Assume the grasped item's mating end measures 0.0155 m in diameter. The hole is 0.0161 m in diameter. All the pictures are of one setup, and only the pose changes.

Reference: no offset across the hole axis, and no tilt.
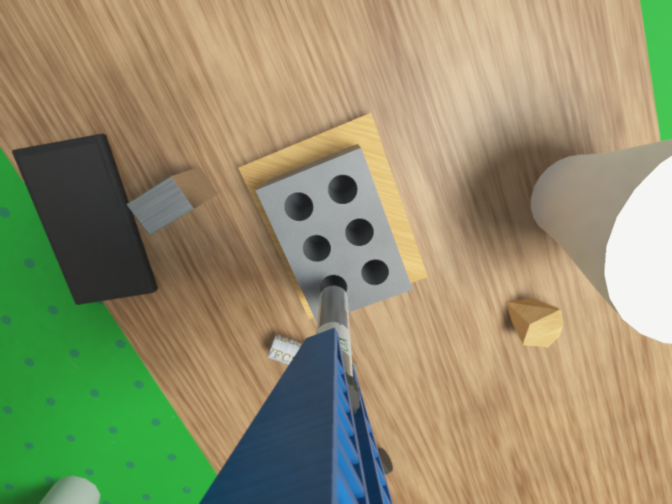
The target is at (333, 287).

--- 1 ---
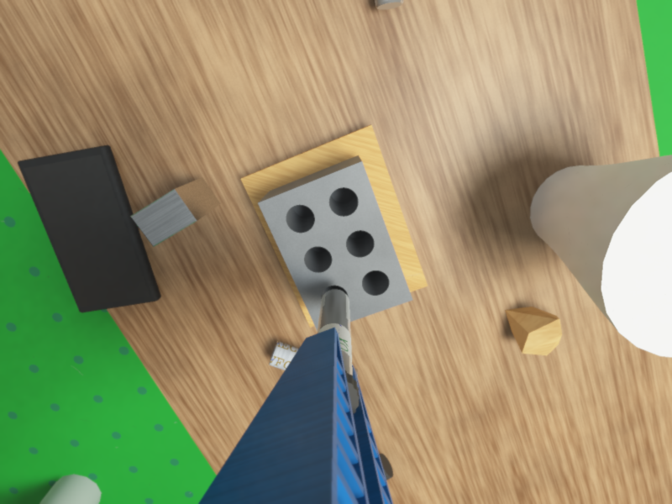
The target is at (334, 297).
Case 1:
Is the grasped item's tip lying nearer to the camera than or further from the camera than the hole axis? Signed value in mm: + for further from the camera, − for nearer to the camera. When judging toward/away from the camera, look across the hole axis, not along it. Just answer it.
-5
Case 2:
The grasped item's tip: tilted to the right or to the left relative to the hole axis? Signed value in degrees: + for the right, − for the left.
0.7
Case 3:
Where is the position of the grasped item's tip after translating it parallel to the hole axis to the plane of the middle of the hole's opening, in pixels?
(335, 290)

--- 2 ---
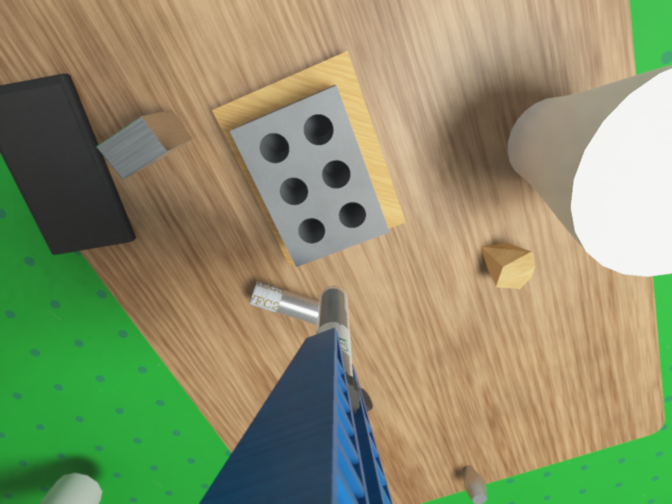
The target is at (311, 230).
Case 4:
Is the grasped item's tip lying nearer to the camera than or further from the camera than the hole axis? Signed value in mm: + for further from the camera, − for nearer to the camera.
28
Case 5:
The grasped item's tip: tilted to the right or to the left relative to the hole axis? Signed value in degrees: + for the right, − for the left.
2.2
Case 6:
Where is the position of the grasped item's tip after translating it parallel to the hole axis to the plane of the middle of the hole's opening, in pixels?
(331, 273)

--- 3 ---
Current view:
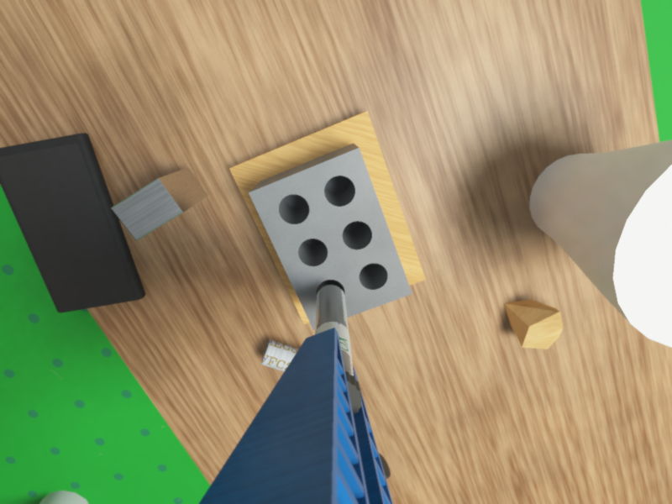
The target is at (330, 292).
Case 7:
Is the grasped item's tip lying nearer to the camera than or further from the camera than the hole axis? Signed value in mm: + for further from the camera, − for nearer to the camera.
0
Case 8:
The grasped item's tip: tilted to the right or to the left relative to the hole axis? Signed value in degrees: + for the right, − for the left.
0.2
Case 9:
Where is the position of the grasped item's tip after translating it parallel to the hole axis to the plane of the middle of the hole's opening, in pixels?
(330, 292)

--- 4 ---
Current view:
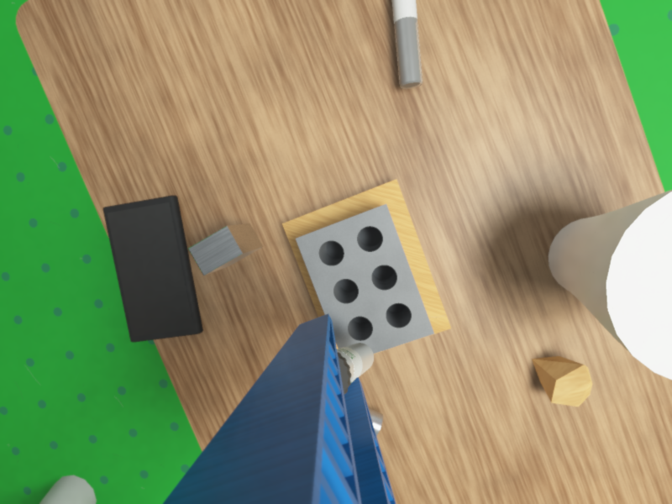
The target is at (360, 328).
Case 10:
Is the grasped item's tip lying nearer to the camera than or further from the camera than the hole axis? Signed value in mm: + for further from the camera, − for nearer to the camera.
6
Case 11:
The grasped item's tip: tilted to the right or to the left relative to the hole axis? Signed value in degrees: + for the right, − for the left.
8.8
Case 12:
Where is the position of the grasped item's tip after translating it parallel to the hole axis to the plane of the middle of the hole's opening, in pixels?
(362, 338)

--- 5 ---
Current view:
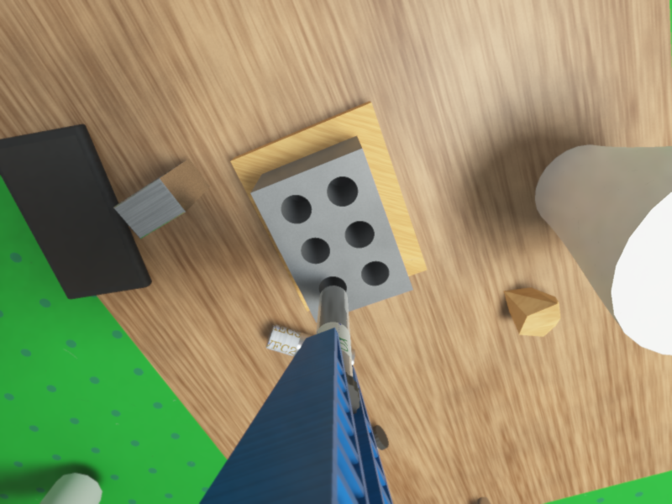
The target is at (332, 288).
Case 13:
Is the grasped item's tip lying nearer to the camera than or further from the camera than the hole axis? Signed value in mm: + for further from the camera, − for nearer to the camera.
0
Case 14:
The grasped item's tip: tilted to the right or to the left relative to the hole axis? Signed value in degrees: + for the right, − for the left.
1.0
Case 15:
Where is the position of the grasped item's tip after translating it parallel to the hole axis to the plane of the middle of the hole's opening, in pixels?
(333, 288)

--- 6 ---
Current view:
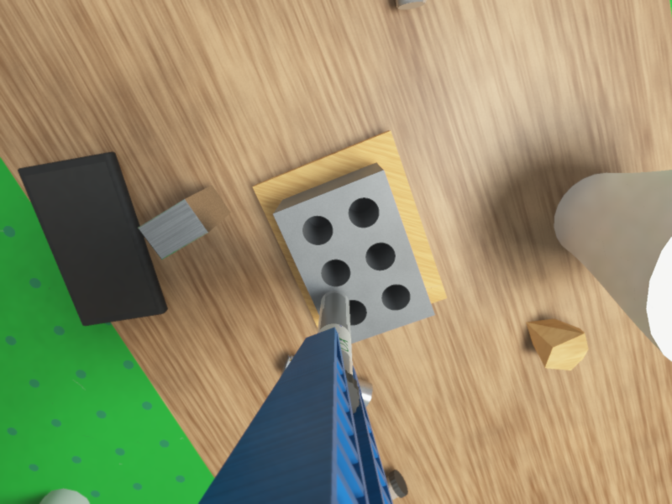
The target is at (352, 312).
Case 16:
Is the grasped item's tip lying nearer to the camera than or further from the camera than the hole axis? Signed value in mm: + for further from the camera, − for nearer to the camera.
-8
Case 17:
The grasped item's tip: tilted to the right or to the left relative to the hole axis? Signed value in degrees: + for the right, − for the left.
0.6
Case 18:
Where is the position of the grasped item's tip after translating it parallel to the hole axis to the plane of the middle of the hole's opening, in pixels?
(335, 301)

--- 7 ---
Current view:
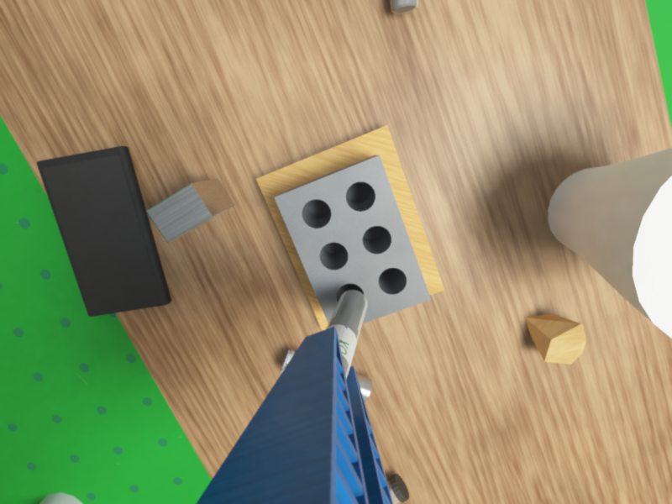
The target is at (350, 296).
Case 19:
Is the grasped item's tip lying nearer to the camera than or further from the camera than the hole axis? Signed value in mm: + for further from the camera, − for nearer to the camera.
-1
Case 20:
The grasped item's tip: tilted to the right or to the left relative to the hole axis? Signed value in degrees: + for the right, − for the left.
10.4
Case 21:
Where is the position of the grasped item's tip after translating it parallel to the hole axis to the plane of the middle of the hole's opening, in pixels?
(353, 295)
